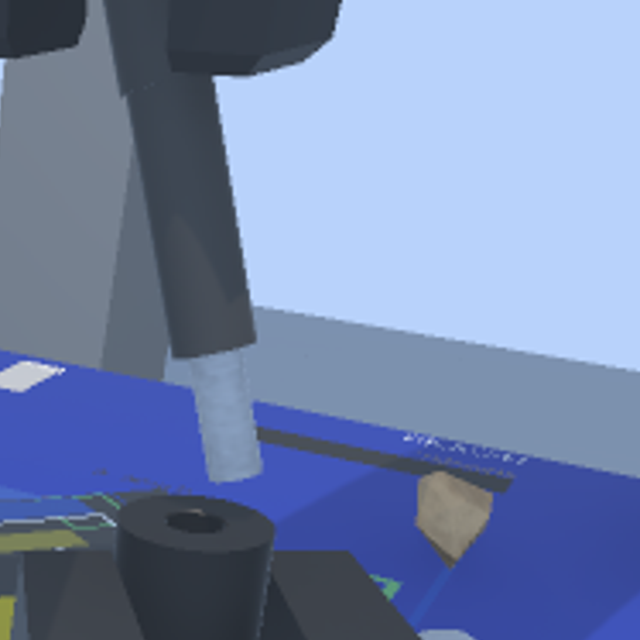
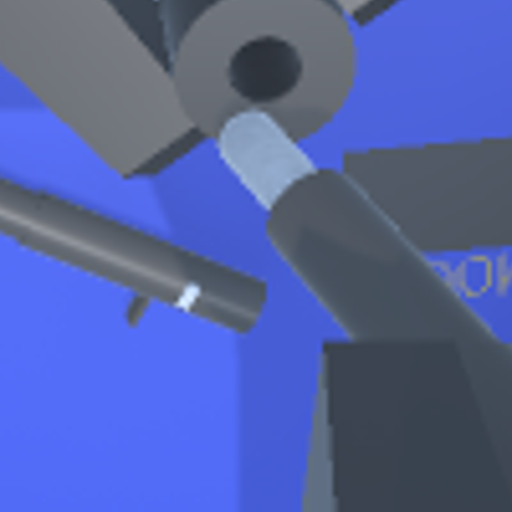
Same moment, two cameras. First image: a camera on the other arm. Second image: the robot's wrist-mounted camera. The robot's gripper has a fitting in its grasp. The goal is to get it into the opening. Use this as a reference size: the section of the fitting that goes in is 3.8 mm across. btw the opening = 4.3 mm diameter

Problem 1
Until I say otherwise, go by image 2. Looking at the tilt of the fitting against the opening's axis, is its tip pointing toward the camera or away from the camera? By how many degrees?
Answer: Toward, 7 degrees

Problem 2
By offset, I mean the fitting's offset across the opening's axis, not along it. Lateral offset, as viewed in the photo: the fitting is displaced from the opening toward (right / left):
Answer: Left

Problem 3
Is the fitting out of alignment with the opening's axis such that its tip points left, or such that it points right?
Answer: Left

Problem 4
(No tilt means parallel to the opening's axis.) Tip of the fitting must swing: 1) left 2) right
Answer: 2

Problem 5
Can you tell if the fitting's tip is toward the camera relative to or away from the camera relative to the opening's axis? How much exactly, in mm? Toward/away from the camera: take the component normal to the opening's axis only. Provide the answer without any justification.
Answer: Away, 2.5 mm

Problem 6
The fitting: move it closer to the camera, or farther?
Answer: Closer
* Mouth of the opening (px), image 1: [195, 521]
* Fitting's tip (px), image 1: [236, 476]
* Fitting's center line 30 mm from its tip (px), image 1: [162, 49]
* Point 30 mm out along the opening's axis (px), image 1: [253, 84]
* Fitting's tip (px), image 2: [245, 136]
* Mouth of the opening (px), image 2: [265, 70]
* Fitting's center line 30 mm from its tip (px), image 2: [494, 420]
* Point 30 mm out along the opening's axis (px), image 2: [334, 343]
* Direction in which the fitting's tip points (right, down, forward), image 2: [-0.34, -0.59, 0.74]
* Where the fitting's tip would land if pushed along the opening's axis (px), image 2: [240, 113]
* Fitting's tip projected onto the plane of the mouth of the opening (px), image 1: [230, 514]

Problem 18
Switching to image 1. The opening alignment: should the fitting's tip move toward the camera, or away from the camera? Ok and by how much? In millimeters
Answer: Toward, 2.2 mm

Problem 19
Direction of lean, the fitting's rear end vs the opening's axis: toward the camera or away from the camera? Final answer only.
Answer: Away

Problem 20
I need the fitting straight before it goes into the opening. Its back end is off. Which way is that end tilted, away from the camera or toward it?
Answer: Away from the camera.
